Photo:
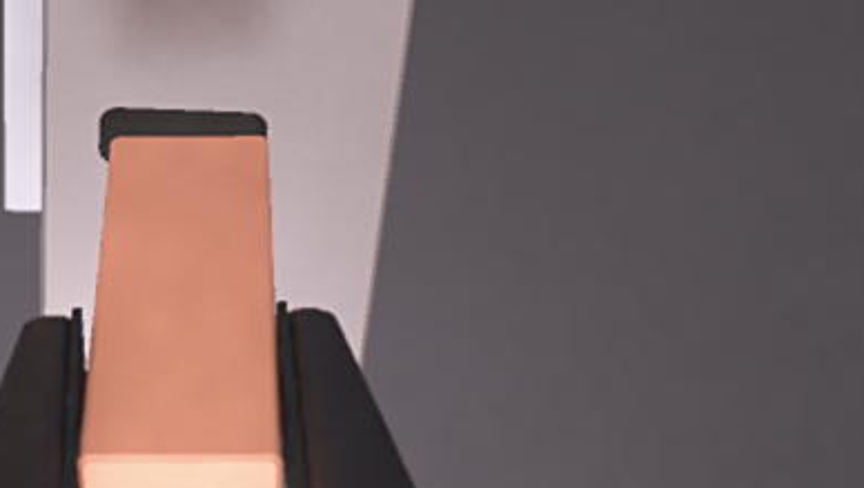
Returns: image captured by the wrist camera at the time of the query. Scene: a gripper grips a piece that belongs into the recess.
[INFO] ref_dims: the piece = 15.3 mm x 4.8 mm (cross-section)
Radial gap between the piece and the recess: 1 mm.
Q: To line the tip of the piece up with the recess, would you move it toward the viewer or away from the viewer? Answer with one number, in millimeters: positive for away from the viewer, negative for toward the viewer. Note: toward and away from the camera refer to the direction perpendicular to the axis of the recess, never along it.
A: 4
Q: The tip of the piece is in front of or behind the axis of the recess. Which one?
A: In front
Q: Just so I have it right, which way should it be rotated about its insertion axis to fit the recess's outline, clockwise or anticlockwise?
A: Clockwise
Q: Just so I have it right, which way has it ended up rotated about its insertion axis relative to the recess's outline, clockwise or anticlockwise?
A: Anticlockwise
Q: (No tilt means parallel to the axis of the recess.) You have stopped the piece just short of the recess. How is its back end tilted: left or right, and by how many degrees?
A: Left, 2.0°
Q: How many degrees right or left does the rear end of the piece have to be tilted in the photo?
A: 2.0° right.
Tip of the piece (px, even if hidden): (189, 155)
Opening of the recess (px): (182, 138)
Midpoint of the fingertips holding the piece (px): (180, 344)
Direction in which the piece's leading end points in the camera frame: [0.01, -0.57, 0.82]
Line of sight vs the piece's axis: 30.8°
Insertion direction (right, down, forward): [-0.02, -0.58, 0.82]
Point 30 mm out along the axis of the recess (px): (188, 311)
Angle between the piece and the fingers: 2.3°
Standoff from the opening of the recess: 10 mm
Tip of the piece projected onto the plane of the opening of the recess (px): (188, 104)
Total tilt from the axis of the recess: 2.1°
